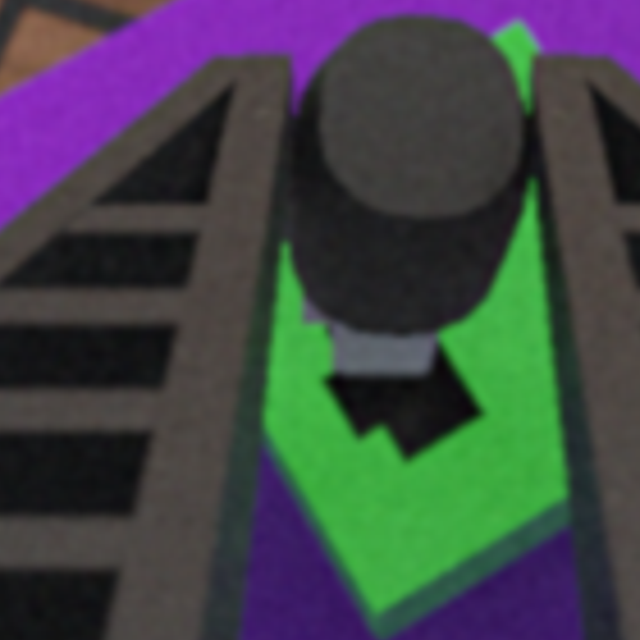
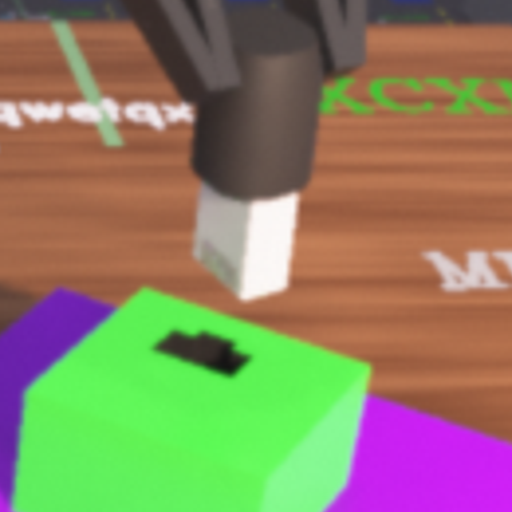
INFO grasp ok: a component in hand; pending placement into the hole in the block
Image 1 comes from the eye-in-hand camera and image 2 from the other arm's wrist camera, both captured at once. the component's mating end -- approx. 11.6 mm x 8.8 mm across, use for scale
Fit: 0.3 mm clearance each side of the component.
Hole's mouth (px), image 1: (404, 371)
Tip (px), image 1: (378, 293)
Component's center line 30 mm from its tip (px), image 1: (414, 143)
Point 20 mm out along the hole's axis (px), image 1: (402, 304)
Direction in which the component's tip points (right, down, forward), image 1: [-0.08, 0.40, 0.91]
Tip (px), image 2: (238, 273)
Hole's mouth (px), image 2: (202, 353)
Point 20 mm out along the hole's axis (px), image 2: (223, 221)
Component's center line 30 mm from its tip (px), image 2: (262, 67)
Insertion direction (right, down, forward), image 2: [-0.07, 0.82, 0.57]
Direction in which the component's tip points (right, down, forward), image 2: [-0.01, 0.78, 0.63]
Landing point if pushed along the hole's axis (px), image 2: (223, 360)
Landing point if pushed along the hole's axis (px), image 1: (381, 338)
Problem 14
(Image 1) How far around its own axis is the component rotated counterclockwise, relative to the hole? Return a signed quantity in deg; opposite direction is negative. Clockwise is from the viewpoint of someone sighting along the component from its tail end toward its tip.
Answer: -31
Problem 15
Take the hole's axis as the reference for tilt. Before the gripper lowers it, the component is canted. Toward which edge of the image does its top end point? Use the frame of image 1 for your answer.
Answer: Right
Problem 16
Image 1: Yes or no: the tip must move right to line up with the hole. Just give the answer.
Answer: Yes
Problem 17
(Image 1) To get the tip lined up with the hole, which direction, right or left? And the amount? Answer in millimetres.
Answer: Right, 1.7 mm
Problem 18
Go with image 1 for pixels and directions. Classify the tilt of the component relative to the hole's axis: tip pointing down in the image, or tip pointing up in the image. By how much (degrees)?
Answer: Down, 2 deg
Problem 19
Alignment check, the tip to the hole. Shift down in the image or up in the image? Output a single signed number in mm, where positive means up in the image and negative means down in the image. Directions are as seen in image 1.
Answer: -2.6
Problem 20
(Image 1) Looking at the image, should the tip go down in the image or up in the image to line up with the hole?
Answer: Down
